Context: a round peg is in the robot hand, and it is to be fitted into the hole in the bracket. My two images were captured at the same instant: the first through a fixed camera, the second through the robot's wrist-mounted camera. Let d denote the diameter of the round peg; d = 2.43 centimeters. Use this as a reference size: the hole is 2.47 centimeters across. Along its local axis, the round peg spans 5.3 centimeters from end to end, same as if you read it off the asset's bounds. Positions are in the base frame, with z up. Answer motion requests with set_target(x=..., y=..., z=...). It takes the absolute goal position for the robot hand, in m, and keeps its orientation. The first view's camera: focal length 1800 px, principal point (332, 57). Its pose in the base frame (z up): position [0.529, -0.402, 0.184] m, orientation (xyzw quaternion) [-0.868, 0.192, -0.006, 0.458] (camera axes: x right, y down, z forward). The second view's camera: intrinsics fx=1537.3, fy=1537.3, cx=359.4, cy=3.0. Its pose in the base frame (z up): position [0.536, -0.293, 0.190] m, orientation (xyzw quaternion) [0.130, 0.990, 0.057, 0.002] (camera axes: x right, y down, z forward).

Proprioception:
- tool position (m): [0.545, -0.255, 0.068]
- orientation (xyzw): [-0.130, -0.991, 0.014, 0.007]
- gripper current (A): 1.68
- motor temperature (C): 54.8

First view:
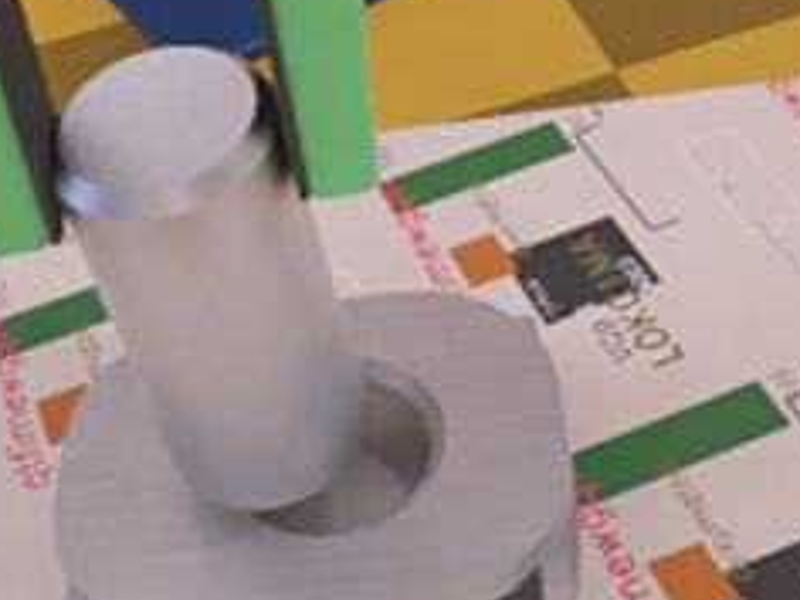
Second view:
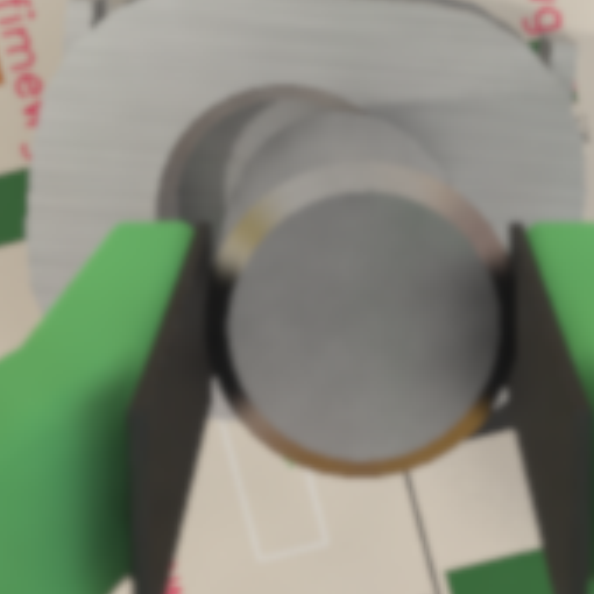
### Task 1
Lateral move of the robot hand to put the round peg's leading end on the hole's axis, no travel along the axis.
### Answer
set_target(x=0.551, y=-0.257, z=0.068)
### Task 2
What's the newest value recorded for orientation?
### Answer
[-0.130, -0.991, 0.014, 0.007]
